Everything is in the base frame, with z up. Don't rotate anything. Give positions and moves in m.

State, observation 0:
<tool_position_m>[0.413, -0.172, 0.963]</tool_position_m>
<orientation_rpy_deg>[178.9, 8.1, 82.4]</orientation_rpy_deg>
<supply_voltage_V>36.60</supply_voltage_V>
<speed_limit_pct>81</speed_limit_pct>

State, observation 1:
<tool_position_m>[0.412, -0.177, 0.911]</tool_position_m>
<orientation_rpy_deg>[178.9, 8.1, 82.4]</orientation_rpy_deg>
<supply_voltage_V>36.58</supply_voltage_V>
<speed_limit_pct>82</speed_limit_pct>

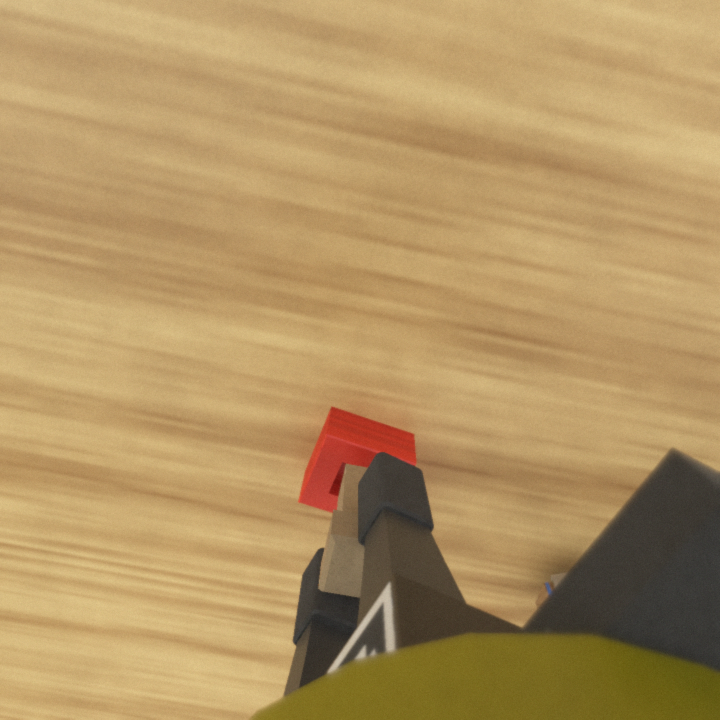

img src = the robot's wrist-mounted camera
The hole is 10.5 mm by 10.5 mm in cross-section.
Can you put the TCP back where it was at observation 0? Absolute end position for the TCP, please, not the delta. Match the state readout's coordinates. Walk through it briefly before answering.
Now at [0.412, -0.177, 0.911]
Move by [0.001, 0.005, 0.052]
x: 0.412 + 0.001 = 0.413
y: -0.177 + 0.005 = -0.172
z: 0.911 + 0.052 = 0.963
So: [0.413, -0.172, 0.963]
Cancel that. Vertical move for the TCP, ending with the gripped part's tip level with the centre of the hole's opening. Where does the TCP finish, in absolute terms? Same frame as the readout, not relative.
[0.412, -0.177, 0.906]
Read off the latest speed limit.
82%
